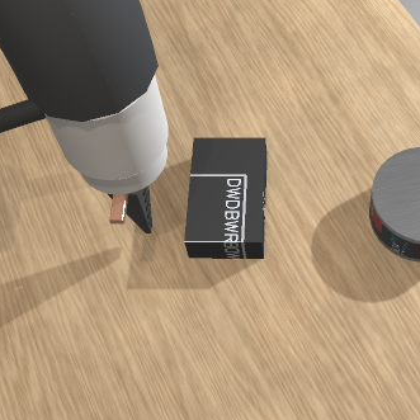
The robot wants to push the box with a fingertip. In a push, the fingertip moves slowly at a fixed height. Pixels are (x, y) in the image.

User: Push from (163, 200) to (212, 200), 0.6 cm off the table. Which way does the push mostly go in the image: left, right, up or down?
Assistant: right

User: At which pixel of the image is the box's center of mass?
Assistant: (227, 197)

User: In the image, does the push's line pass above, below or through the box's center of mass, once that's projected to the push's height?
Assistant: Through it

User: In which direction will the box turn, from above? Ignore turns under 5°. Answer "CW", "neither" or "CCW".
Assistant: neither
